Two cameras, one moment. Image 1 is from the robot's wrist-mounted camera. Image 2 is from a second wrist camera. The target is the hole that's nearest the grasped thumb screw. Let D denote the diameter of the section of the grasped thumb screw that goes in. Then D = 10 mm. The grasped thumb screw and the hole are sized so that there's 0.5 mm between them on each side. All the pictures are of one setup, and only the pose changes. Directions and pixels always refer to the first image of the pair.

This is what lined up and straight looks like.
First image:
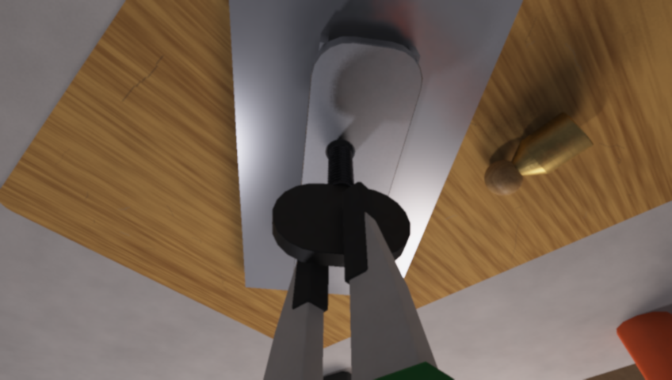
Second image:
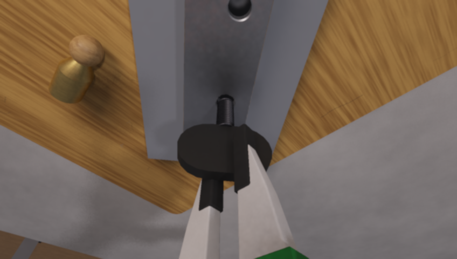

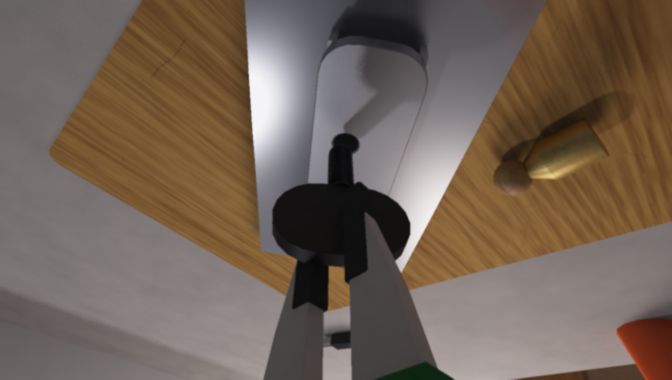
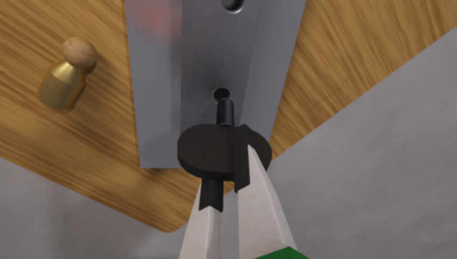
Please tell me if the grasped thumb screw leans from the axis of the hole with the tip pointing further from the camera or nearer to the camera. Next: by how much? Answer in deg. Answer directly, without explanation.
7.8° further
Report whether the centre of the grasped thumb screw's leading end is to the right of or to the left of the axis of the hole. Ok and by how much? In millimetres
1.4 mm left
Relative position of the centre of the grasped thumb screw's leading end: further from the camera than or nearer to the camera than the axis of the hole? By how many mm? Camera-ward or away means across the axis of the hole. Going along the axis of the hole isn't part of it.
1.4 mm nearer
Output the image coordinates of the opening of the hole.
(345, 144)
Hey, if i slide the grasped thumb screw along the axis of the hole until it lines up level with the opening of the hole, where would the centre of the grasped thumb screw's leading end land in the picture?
(342, 141)

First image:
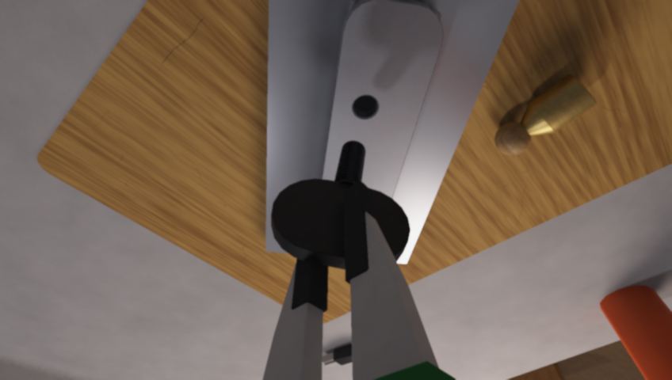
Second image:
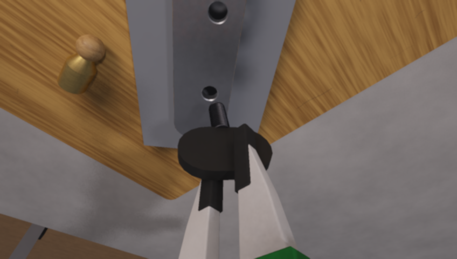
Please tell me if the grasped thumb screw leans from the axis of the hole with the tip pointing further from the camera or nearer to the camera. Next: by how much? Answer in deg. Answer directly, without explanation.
2.0° nearer
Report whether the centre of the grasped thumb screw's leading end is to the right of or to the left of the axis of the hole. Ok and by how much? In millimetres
6.8 mm left
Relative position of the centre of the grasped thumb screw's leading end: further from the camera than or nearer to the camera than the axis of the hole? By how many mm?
4.8 mm further
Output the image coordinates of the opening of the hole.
(365, 107)
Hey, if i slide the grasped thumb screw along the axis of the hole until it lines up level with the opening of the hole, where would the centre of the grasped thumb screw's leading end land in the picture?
(351, 118)
